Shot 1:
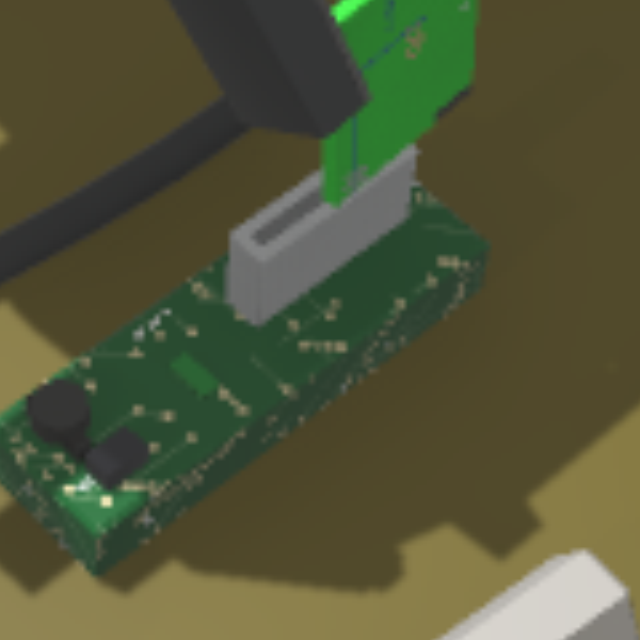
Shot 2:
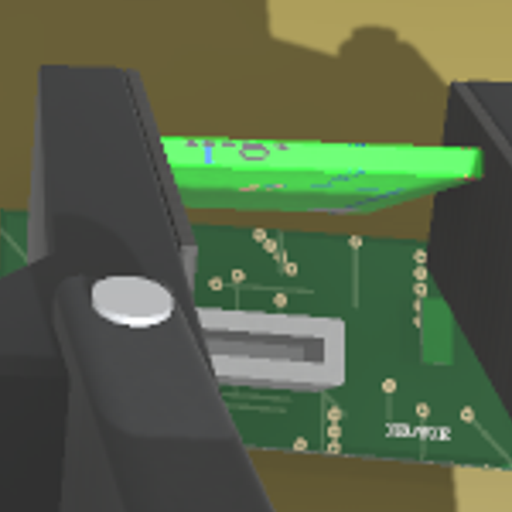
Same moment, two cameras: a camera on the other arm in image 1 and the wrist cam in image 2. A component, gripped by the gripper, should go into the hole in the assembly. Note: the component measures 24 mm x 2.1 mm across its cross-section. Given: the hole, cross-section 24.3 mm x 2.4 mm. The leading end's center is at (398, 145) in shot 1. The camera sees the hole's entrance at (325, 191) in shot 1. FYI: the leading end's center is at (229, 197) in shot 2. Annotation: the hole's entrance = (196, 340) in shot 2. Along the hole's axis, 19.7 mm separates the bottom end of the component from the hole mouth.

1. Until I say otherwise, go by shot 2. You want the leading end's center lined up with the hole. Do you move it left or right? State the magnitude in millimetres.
1.5 mm left
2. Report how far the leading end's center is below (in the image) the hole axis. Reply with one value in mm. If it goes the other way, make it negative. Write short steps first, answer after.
Leading end at (229, 197), hole at (196, 340)
Gap along the axis ≈ 19.7 mm
Pushed straight in, it lands at (205, 225)
Its miss has a component of 114.9 px up in the image
Scale that way ≈ 10.4 px/mm
Offset = 114.9 / 10.4 = 11.0 mm
Final answer: -11.0
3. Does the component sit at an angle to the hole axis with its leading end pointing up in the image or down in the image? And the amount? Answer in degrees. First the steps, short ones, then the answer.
Leading end at (229, 197)
30 mm back along its center line: (311, 159)
If it were straight, that would be at (277, 138)
The difference has a component of 20.9 px down in the image
At about 13.52 px/mm, that's 20.9 / 13.52 = 1.5 mm
Its tail end leans asin(1.5 / 30) = 3° that way, so its leading end points up in the image
Final answer: 3 degrees up
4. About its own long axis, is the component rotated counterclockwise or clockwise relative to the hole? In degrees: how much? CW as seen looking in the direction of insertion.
3 degrees counterclockwise
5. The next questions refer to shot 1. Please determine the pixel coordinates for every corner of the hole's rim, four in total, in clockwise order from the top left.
(249, 235), (386, 138), (399, 149), (262, 246)
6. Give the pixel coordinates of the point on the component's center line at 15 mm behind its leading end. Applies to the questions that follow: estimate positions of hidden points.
(400, 63)
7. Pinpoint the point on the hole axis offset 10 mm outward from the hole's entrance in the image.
(331, 141)
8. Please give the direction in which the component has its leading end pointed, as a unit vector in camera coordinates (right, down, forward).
[0.06, 0.49, 0.87]
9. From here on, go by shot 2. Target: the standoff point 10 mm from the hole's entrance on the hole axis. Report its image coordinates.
(207, 332)
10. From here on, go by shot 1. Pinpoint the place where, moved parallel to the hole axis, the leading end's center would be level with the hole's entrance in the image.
(382, 246)
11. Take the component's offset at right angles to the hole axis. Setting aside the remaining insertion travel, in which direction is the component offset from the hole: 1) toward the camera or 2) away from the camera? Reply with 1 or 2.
1
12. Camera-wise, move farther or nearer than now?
Farther
